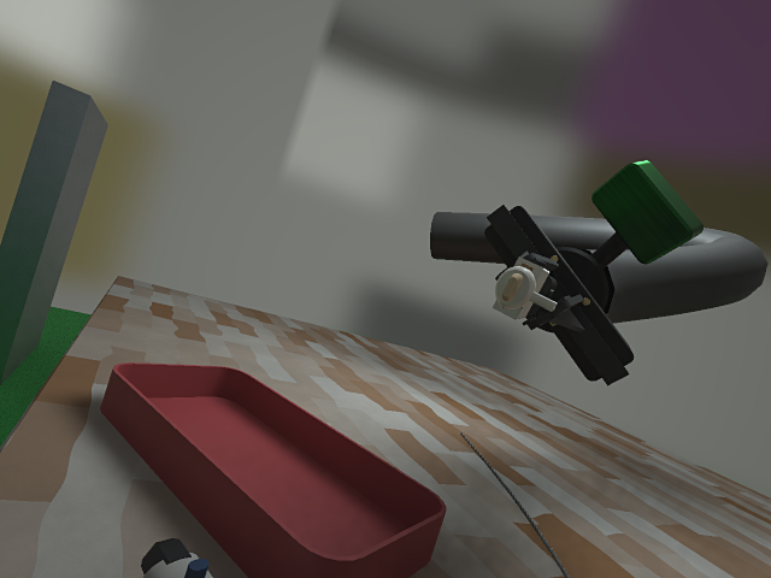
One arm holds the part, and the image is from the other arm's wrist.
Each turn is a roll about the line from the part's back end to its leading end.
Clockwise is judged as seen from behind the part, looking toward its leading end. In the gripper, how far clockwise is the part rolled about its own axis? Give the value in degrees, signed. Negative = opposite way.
29
